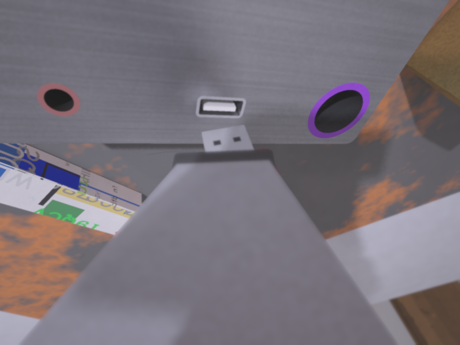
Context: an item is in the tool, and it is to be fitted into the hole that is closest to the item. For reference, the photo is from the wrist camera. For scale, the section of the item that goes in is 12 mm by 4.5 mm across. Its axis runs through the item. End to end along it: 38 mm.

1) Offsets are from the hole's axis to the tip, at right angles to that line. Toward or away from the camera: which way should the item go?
Toward the camera
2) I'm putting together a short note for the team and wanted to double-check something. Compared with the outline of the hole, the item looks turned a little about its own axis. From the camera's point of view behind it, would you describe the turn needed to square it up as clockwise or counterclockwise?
Clockwise
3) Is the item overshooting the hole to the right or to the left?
left
